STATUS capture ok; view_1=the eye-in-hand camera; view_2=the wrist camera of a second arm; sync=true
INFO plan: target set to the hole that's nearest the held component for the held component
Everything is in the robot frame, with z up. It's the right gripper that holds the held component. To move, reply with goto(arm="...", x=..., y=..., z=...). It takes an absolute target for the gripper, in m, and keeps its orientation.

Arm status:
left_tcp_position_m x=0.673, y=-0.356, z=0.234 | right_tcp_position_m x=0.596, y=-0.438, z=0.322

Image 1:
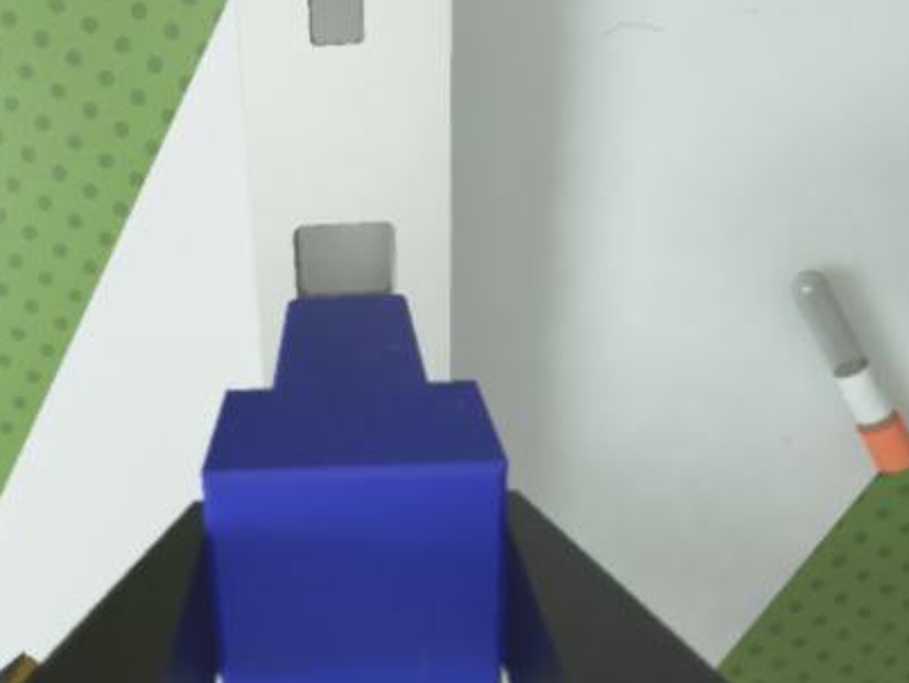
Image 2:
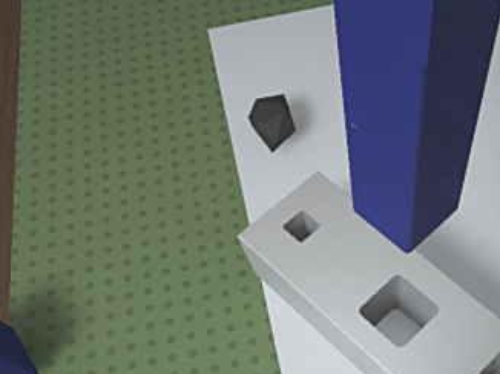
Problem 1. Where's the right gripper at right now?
x=0.596, y=-0.438, z=0.322
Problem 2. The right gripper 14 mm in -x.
goto(arm="right", x=0.582, y=-0.438, z=0.322)
